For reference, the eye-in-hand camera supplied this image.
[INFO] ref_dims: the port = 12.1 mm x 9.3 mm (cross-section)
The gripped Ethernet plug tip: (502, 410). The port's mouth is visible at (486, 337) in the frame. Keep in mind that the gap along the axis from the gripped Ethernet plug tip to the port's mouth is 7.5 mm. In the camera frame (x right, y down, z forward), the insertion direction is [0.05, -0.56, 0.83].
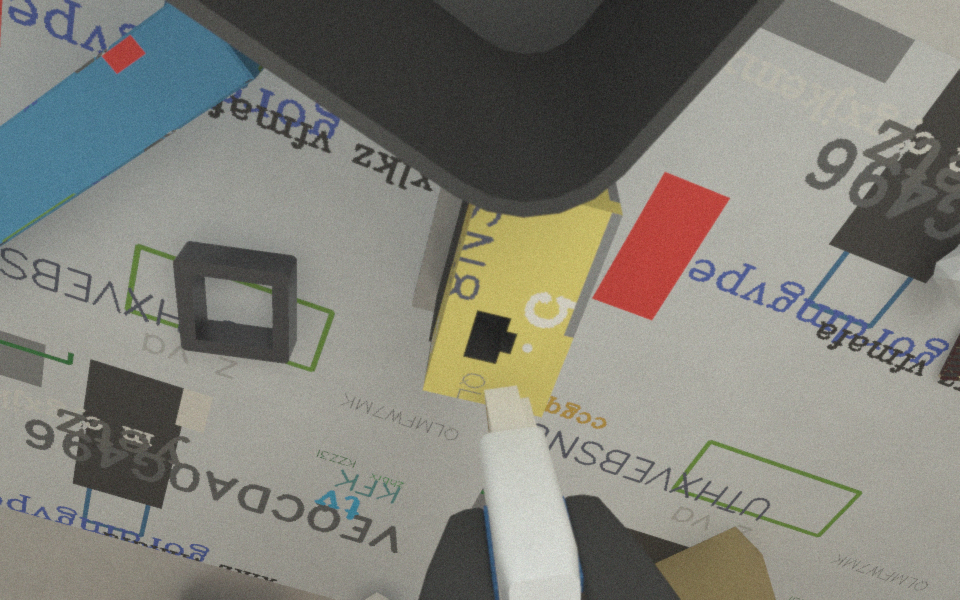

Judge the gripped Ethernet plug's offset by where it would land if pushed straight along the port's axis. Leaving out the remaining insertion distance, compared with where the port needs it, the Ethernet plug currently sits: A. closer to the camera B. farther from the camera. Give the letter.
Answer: B
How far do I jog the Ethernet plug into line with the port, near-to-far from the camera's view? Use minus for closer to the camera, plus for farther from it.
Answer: -12.6 mm
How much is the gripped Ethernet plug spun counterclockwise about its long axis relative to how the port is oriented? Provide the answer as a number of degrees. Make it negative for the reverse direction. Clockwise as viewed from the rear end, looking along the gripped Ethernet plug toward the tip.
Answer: 19
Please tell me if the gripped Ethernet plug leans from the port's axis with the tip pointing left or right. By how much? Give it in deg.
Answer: left, 9°
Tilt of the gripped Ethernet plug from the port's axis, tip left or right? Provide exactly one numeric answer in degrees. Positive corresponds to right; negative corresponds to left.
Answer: -9
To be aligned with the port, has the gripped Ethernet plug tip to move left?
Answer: yes
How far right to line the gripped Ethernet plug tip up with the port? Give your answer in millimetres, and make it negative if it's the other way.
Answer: -4.0
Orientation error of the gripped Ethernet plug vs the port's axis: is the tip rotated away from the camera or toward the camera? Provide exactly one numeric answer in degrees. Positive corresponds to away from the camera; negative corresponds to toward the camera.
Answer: 5
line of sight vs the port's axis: 36°
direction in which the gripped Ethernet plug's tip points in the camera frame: [-0.11, -0.49, 0.86]
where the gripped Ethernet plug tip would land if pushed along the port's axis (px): (503, 386)
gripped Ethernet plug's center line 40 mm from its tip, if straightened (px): (495, 573)
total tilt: 10°
